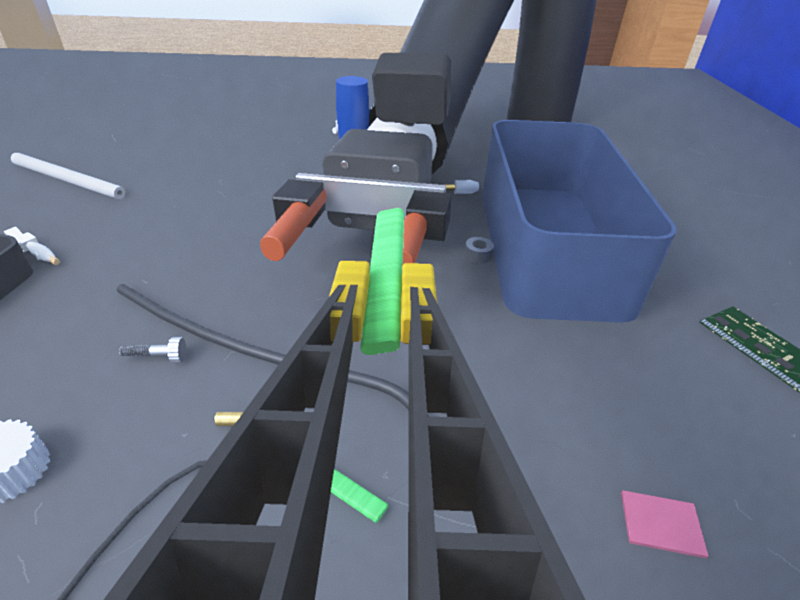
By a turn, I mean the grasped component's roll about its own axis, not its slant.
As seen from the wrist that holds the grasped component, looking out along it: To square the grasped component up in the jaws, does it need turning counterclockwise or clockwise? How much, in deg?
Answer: 15.0 degrees clockwise
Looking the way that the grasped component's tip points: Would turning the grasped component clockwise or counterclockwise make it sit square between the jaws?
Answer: clockwise
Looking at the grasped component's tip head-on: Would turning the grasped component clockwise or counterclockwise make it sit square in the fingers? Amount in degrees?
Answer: 15.0 degrees counterclockwise
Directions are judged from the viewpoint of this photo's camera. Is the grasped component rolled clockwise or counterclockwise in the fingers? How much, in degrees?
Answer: 15.0 degrees counterclockwise
